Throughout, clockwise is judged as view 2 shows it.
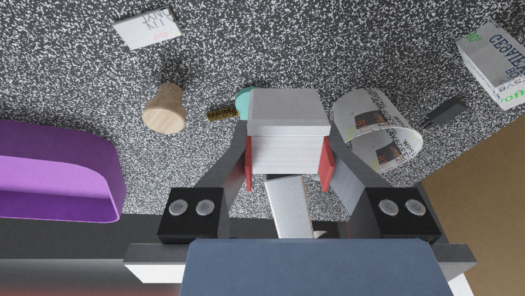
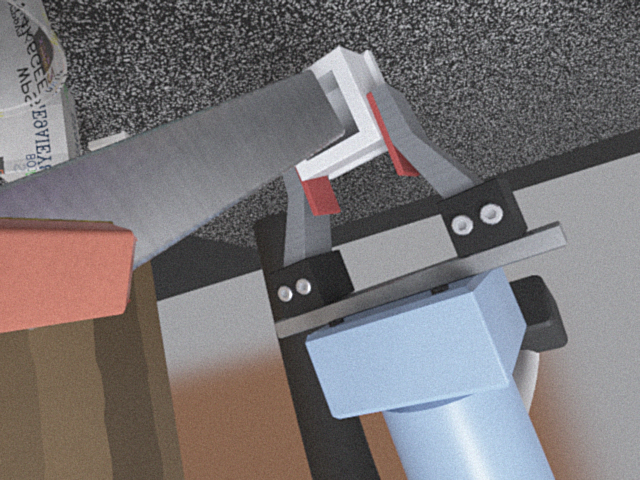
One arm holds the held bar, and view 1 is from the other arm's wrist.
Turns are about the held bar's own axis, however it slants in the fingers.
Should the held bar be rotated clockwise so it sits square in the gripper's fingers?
yes
